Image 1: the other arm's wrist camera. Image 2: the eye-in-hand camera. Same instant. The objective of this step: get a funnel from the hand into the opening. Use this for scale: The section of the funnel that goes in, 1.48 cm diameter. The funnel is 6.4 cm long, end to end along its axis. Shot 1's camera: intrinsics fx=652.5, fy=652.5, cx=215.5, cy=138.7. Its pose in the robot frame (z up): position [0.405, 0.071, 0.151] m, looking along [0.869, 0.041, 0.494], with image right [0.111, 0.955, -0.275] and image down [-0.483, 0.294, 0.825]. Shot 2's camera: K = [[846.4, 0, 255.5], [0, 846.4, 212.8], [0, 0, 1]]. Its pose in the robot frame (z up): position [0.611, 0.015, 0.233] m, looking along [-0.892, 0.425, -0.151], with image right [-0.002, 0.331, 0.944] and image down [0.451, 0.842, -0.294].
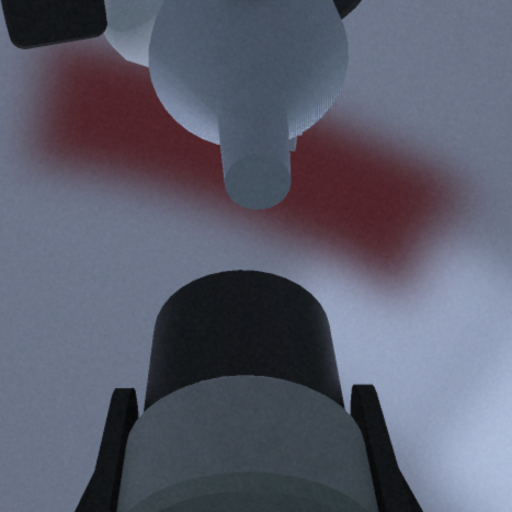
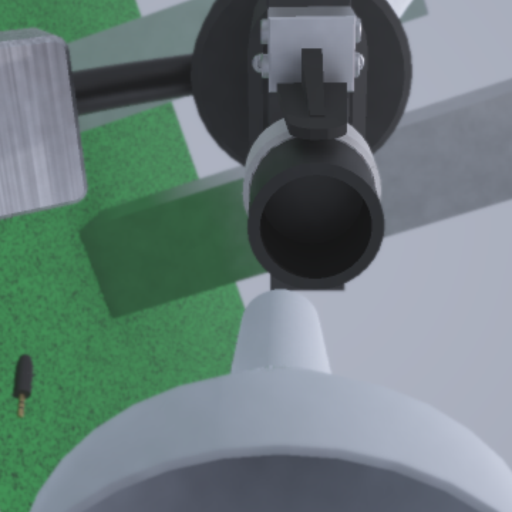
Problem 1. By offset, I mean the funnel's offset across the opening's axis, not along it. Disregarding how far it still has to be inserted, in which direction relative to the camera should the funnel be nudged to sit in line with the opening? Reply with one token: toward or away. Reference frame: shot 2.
toward
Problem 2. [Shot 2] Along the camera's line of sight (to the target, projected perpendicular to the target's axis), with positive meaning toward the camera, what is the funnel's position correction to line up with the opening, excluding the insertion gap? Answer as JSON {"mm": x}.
{"mm": 3.2}
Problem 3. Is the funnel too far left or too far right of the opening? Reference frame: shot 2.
left
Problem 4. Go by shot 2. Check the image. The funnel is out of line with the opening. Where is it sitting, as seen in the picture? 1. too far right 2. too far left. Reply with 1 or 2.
2
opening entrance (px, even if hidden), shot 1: [241, 337]
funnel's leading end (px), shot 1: [257, 182]
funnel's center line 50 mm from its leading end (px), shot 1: [248, 68]
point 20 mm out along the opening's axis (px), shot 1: [239, 247]
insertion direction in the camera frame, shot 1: [-0.01, 0.50, -0.87]
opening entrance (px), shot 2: [315, 228]
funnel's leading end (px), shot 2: [280, 324]
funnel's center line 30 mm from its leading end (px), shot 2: [281, 445]
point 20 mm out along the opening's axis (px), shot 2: [321, 275]
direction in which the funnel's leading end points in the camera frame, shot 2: [0.02, -0.36, 0.93]
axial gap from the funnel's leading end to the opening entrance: 29.7 mm
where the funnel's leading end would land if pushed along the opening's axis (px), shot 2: [279, 246]
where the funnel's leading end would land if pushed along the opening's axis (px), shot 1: [266, 302]
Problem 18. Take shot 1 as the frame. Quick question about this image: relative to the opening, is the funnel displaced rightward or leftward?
It's displaced rightward.
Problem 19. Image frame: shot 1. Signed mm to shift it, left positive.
3.8 mm
